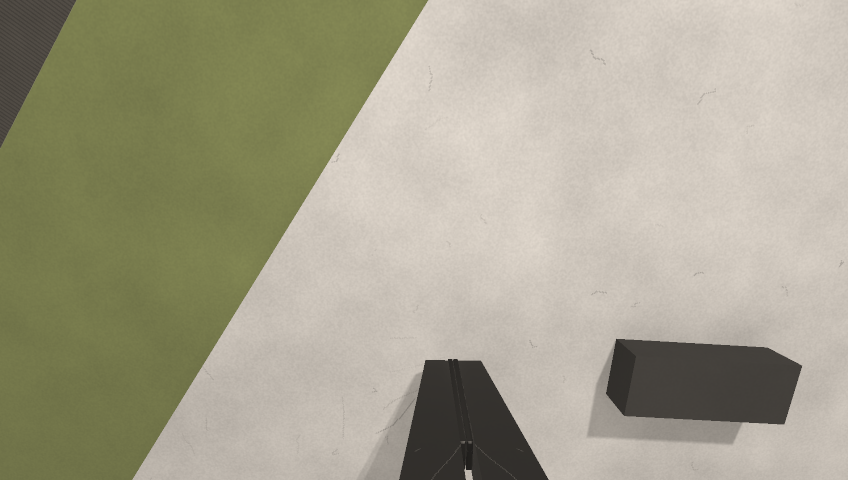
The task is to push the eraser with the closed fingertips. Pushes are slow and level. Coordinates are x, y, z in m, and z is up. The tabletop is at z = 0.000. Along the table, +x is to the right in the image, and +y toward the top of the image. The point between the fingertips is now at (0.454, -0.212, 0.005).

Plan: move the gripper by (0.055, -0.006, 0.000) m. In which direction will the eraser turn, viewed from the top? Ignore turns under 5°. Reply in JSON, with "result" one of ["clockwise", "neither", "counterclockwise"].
{"result": "neither"}
